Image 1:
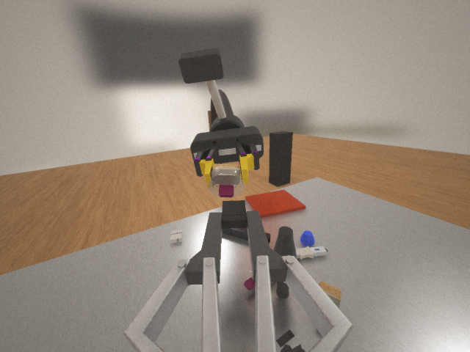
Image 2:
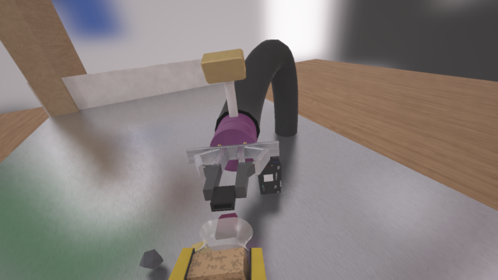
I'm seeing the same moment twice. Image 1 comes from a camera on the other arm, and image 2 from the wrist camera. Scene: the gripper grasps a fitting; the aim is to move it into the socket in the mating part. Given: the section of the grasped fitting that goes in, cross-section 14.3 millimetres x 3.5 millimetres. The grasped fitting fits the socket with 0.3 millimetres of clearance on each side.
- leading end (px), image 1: (226, 196)
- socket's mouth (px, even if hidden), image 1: (233, 204)
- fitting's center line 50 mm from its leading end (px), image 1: (226, 171)
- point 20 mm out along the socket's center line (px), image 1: (233, 191)
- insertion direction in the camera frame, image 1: [0.02, 0.47, -0.88]
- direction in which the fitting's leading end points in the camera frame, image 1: [0.02, 0.45, -0.89]
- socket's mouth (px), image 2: (222, 207)
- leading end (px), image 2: (228, 214)
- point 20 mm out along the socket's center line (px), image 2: (218, 225)
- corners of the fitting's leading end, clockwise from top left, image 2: (221, 214), (235, 212), (235, 215), (222, 217)
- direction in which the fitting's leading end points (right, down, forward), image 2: [0.00, -0.41, 0.91]
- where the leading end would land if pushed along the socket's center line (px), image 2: (230, 205)
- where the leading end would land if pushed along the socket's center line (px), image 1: (226, 203)
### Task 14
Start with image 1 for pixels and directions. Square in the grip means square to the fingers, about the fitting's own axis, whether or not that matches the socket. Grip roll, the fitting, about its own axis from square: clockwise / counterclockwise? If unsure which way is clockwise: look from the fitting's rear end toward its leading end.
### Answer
counterclockwise
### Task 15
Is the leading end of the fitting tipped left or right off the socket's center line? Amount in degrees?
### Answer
0°
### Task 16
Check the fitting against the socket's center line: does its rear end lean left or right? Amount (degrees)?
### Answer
0°
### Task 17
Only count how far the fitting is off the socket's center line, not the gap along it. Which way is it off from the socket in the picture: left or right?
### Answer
Left
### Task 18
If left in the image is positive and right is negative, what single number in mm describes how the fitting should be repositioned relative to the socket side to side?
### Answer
-6.7 mm
